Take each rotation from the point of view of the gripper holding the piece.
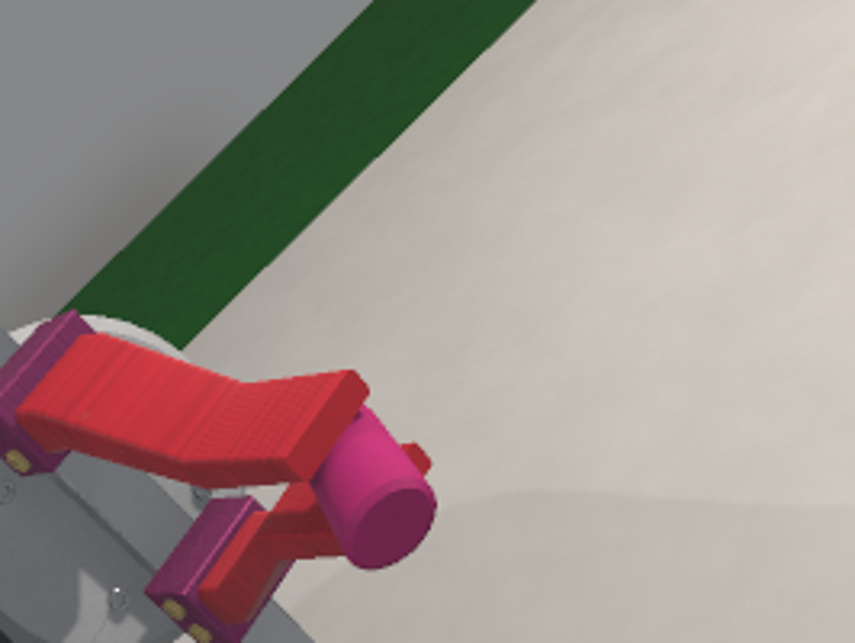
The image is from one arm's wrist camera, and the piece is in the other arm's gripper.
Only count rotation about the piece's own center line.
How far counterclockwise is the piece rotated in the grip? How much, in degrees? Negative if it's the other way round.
-11
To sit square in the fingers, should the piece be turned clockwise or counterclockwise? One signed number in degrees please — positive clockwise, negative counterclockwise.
-11
